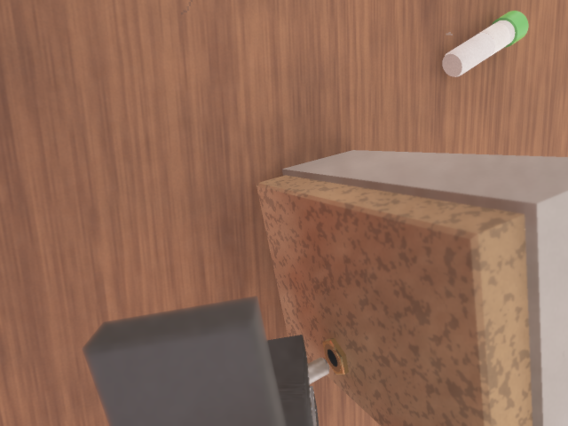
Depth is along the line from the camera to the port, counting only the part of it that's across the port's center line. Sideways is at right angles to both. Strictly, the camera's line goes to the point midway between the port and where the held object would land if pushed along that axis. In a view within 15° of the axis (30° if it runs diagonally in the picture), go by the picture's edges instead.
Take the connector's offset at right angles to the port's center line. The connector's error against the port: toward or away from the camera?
Toward
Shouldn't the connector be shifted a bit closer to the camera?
No
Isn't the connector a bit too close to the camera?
Yes
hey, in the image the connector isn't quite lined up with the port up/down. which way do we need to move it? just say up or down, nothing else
up
